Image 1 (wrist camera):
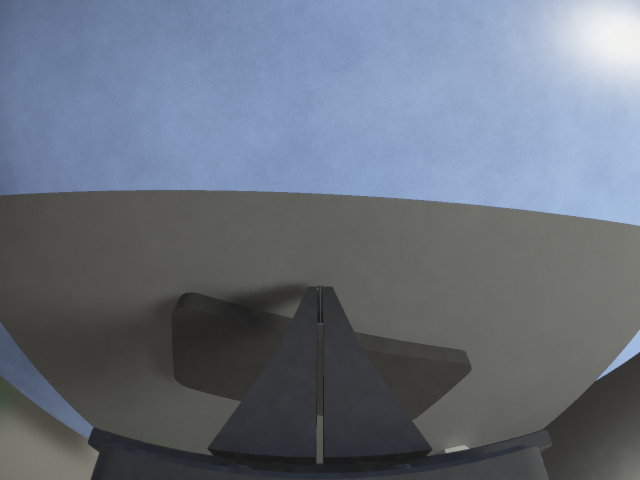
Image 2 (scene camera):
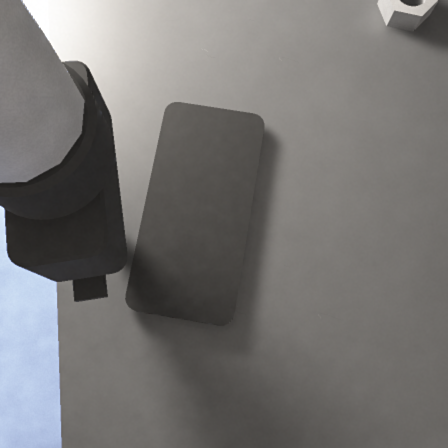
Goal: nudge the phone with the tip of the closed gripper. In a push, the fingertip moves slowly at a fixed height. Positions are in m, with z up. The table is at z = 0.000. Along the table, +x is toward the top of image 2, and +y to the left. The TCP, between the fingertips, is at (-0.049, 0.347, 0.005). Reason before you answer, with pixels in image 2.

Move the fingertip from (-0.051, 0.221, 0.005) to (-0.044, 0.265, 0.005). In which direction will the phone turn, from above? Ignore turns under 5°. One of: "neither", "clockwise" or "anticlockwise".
Center of mass: (198, 209)
Path: (278, 225) to (219, 216)
Looking along the push, its line passes 0.003 m left of the center of mass.
That leaves almost no lever to turn it.
Answer: neither
